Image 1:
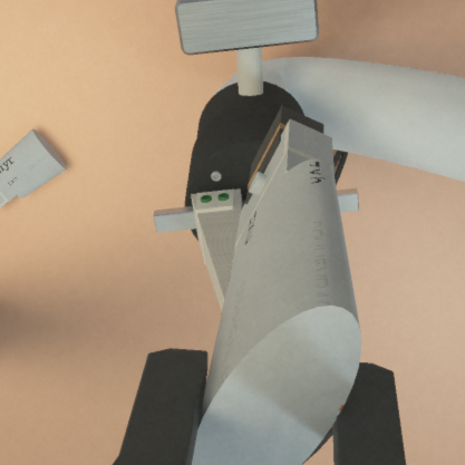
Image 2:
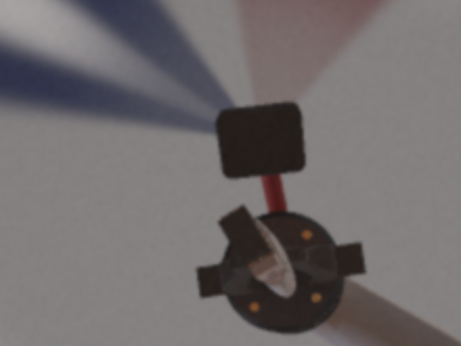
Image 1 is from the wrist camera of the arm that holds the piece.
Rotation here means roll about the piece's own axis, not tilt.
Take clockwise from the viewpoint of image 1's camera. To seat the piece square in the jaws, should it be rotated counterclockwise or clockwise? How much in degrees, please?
counterclockwise, 22°
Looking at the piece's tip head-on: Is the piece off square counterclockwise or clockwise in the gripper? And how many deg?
counterclockwise, 22°
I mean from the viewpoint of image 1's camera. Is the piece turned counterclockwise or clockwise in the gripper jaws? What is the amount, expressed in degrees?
clockwise, 22°
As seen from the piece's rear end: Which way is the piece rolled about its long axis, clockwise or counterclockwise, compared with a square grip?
clockwise
